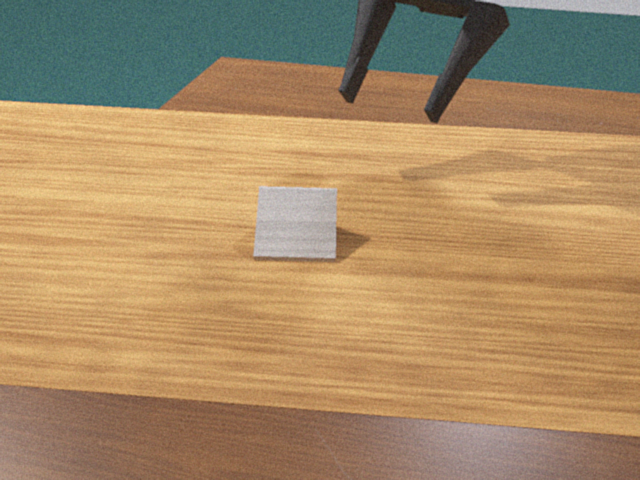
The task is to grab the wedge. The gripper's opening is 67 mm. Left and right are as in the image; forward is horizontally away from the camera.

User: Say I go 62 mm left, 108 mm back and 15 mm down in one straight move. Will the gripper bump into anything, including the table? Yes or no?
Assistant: No
